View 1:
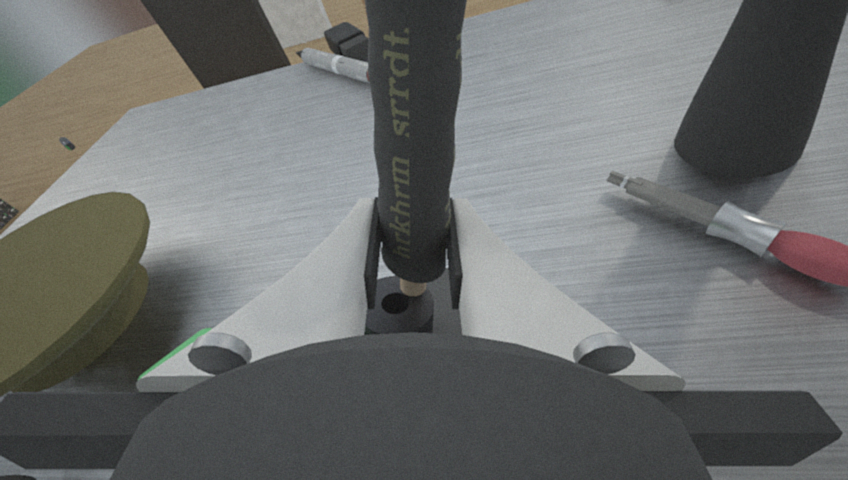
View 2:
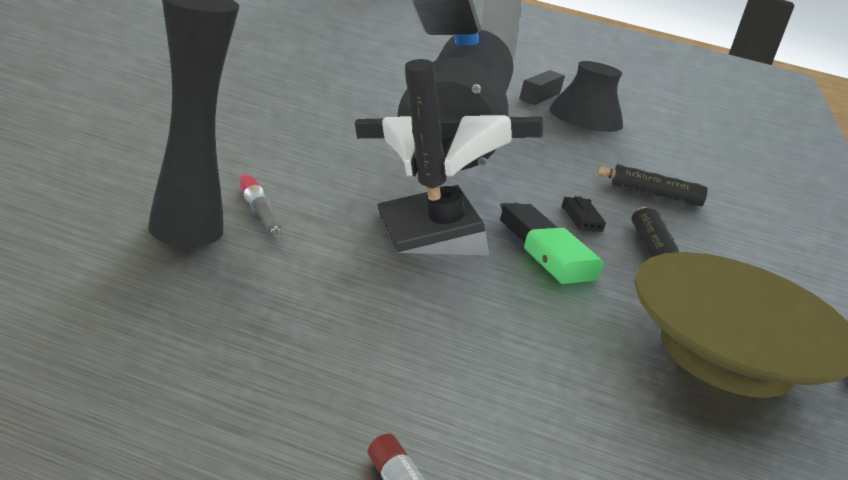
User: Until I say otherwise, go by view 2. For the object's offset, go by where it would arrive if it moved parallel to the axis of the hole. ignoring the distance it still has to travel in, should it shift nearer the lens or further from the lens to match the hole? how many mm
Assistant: further from the lens, 3.1 mm
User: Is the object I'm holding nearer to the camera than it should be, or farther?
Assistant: It's nearer than it should be.
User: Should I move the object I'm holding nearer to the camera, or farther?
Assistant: I should move it farther.
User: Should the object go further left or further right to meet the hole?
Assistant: right
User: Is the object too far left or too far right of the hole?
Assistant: left
